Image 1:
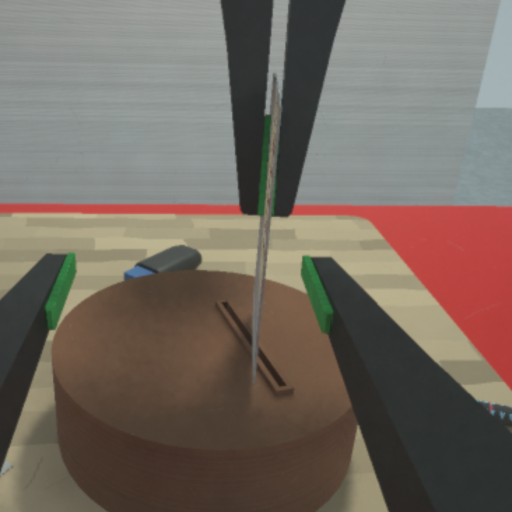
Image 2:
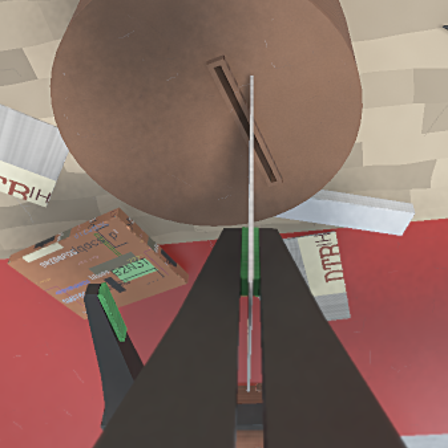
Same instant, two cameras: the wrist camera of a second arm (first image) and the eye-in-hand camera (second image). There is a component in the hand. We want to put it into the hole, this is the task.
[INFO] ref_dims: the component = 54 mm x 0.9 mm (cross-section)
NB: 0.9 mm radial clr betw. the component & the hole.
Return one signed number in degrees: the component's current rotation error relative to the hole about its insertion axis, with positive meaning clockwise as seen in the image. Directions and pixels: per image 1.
23

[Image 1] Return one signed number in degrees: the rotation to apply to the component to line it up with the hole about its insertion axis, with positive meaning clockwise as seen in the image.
-23

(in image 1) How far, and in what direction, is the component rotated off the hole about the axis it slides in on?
23 degrees clockwise

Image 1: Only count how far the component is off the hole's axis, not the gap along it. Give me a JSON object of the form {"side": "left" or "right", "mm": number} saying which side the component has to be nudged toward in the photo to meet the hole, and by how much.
{"side": "left", "mm": 1.1}

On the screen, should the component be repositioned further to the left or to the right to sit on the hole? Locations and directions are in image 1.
It should be repositioned further to the left.

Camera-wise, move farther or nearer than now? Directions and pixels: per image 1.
Farther
